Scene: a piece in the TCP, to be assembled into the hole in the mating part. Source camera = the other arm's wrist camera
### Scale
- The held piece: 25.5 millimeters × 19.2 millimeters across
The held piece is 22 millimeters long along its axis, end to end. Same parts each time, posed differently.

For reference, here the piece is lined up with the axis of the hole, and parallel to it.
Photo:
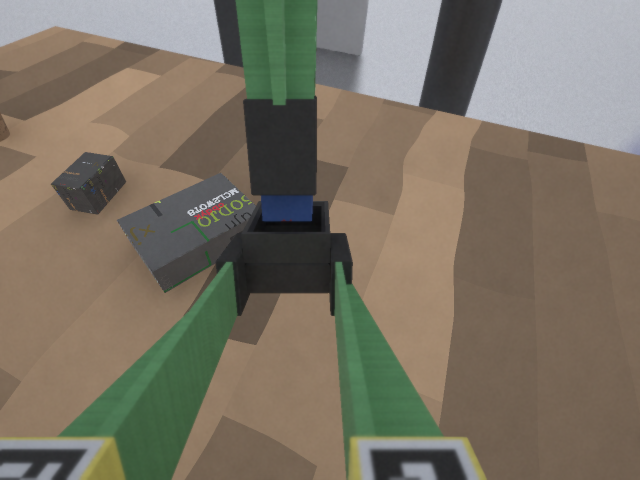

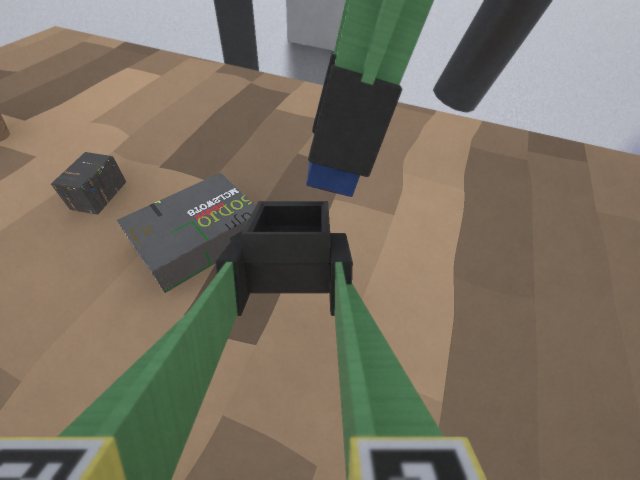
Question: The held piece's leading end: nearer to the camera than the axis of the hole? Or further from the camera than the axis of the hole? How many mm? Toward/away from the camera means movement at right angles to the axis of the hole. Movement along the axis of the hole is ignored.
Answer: Further, 7.4 mm

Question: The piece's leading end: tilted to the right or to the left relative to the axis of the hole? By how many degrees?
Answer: Left, 15°

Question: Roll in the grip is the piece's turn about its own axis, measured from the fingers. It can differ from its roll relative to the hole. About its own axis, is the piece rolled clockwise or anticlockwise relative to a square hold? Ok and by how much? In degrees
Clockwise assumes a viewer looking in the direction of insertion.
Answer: 0°
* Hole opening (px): [290, 215]
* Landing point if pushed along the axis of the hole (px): [328, 209]
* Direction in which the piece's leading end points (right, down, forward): [-0.26, 0.79, 0.56]

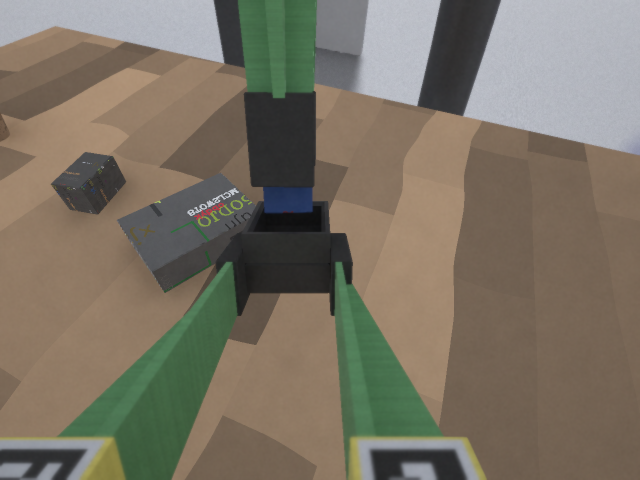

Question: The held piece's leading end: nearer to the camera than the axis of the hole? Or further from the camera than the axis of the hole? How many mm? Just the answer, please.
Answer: Further, 4.9 mm

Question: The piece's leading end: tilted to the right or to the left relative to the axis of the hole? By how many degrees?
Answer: 0°

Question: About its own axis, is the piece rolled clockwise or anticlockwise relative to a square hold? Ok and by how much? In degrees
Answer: Anticlockwise, 5°
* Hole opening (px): [290, 215]
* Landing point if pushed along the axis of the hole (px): [289, 211]
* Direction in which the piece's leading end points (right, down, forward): [-0.01, 0.91, 0.42]

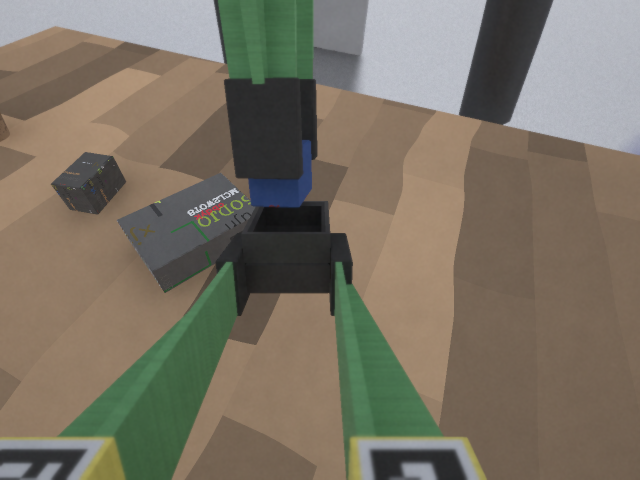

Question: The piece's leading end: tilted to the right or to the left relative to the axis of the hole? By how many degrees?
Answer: Right, 1°

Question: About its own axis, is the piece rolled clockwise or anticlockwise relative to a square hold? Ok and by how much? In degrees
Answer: Clockwise, 1°
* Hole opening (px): [290, 215]
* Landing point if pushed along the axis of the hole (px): [284, 215]
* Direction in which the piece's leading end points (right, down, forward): [0.02, 0.91, 0.42]

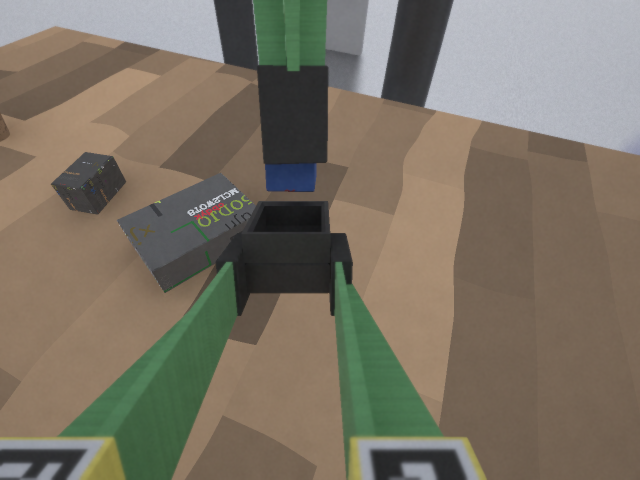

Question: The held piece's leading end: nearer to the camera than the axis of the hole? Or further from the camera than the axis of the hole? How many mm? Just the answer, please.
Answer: Further, 7.3 mm

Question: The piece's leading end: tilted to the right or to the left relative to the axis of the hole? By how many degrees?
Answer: Left, 1°

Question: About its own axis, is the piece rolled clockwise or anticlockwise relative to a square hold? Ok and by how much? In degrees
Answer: Clockwise, 9°
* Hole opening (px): [290, 215]
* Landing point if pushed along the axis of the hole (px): [294, 209]
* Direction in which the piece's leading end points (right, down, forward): [-0.01, 0.91, 0.41]

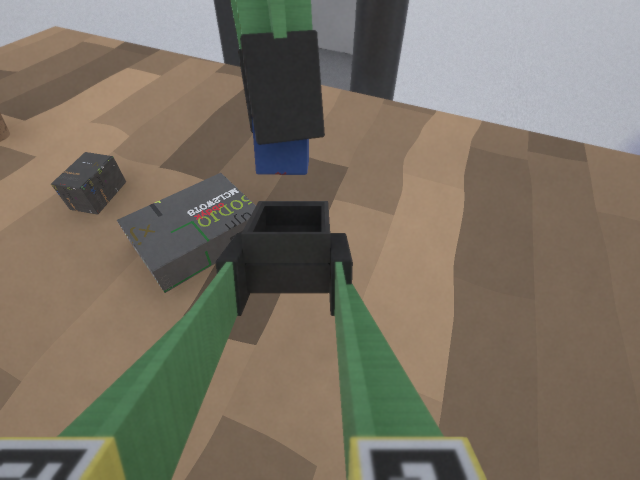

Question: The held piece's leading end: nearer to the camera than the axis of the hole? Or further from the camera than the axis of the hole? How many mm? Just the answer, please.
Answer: Further, 2.7 mm

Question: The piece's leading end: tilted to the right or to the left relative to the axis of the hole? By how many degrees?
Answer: 0°

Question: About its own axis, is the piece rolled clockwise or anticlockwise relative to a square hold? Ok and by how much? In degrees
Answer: Clockwise, 14°
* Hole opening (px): [290, 215]
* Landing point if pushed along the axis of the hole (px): [286, 213]
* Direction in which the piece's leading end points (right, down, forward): [0.00, 0.91, 0.42]

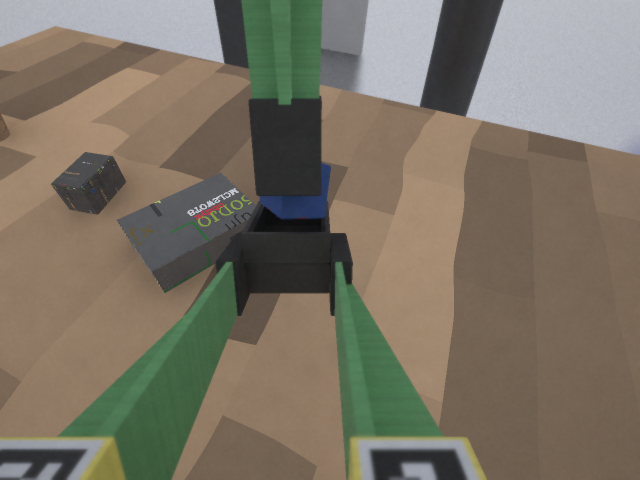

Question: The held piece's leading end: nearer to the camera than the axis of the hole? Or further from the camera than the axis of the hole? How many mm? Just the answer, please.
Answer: Nearer, 0.2 mm

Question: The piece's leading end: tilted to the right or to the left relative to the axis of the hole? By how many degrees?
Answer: Left, 8°

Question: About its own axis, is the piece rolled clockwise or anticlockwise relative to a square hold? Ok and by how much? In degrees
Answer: Anticlockwise, 27°
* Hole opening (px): [290, 215]
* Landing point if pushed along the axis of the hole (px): [290, 215]
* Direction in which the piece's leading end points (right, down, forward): [-0.12, 0.94, 0.32]

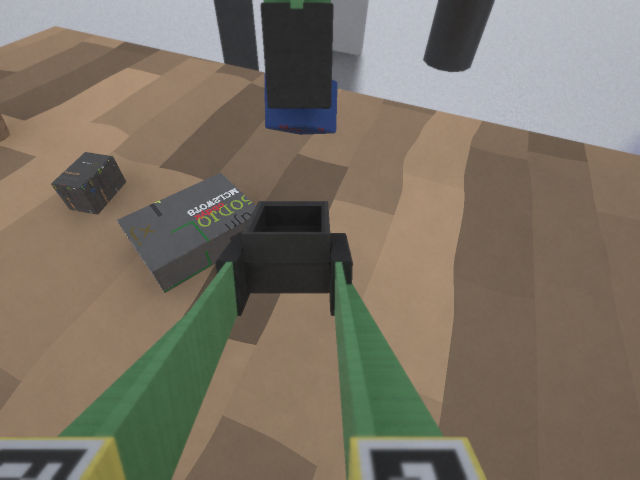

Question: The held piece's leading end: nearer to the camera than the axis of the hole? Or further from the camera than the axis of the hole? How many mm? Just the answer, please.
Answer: Further, 14.2 mm

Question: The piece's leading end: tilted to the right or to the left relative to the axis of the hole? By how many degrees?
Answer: Left, 2°

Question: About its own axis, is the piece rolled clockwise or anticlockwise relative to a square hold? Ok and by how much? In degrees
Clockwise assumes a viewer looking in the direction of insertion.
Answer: Clockwise, 32°
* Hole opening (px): [290, 215]
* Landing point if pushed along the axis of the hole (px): [303, 204]
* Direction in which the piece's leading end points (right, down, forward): [-0.02, 0.98, 0.20]
